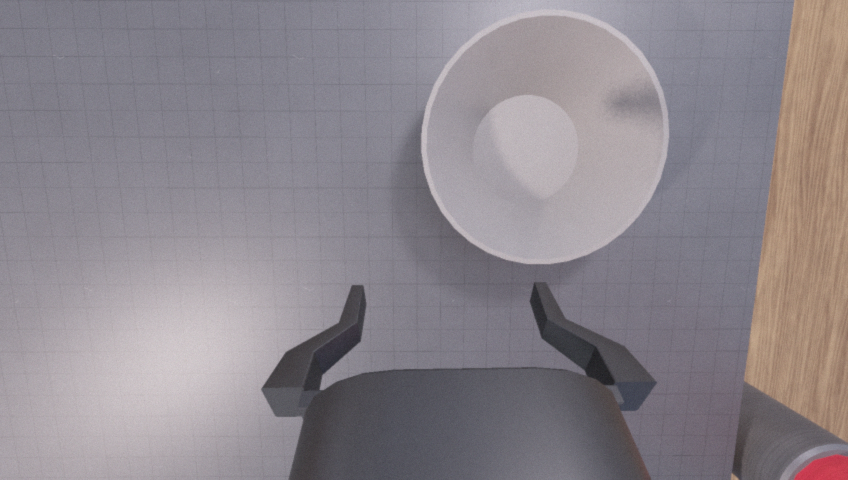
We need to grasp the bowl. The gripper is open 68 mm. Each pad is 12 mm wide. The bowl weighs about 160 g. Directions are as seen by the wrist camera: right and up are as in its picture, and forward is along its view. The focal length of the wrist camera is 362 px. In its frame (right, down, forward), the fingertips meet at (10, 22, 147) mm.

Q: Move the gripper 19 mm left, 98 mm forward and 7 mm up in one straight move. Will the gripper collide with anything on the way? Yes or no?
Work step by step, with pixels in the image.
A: Path of the gripper's tip: (448, 293) to (411, 262)
Height above the table: 155 mm to 57 mm
Nothing is in the way.
Answer: No

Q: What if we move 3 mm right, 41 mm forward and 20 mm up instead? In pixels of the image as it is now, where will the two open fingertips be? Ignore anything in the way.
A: (384, 245) and (514, 243)

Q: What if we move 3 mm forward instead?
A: (366, 293) and (529, 291)

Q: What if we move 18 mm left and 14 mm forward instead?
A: (330, 290) and (481, 287)

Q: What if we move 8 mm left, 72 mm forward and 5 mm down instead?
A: (371, 285) and (483, 283)

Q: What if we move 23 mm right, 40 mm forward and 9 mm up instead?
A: (421, 266) and (553, 264)

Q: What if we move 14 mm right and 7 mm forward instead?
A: (400, 292) and (560, 289)

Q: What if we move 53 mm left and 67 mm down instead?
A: (236, 457) and (402, 454)

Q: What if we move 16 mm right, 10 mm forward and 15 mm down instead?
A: (404, 325) and (560, 322)
